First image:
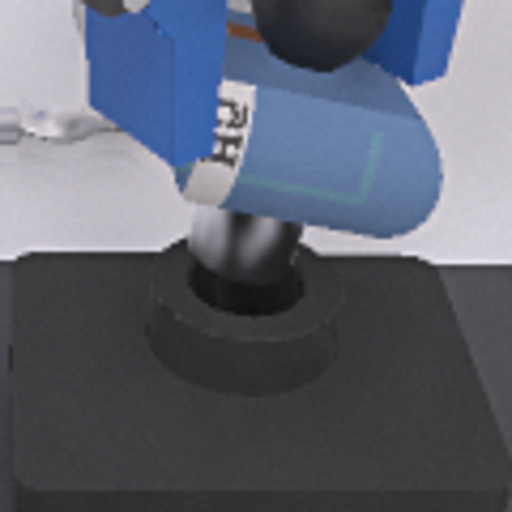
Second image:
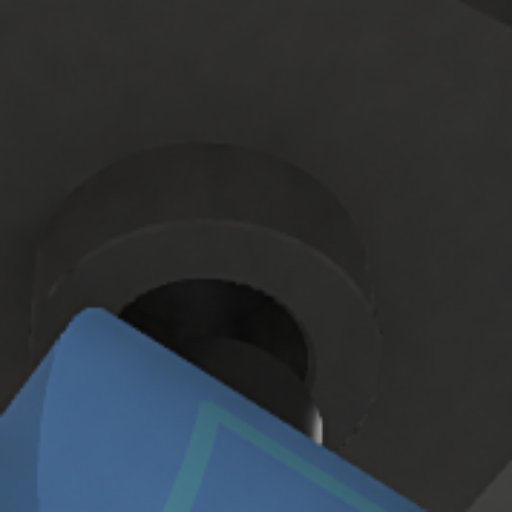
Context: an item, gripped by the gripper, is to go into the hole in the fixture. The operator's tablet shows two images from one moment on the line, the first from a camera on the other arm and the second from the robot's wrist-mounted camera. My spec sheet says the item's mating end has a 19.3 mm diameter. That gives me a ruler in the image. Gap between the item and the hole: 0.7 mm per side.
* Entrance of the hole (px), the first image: (247,280)
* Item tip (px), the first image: (237,259)
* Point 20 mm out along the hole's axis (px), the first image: (258,186)
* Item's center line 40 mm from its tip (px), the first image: (303,52)
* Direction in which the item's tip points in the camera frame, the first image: [-0.25, 0.86, 0.45]
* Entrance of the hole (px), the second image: (204,366)
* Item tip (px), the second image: (224,410)
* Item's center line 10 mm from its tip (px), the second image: (202,491)
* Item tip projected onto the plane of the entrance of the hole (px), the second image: (222,376)
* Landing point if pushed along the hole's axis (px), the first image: (235,279)

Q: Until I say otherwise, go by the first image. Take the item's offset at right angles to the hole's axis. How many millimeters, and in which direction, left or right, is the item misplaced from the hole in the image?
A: 2.2 mm, left

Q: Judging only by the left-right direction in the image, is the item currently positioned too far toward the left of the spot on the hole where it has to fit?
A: Yes

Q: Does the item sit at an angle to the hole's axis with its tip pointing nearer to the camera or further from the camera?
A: Nearer

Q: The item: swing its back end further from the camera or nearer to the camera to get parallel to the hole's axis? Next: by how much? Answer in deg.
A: Nearer, 10°

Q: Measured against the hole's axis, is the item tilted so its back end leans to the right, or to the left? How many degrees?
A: Right, 10°

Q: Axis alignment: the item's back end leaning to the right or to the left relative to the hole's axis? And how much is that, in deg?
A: Right, 10°

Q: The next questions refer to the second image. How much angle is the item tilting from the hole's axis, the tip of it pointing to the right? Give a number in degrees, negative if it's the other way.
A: 14
